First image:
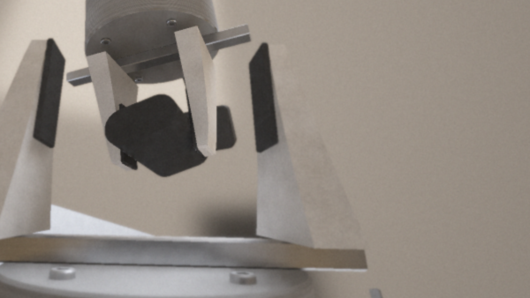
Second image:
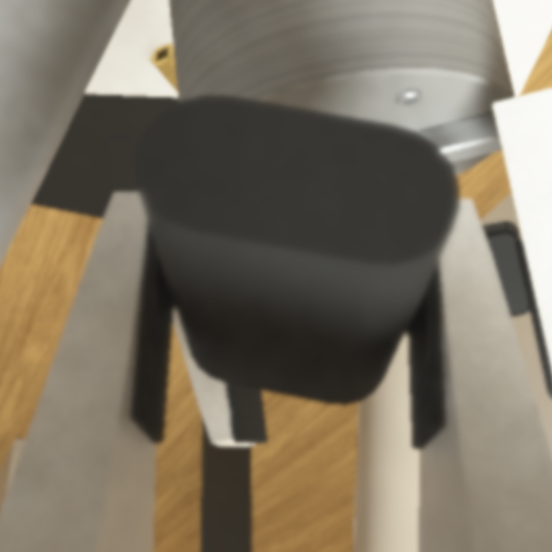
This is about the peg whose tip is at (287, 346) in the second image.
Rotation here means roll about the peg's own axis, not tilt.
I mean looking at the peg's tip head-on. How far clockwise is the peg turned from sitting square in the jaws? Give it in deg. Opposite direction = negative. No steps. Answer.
-10
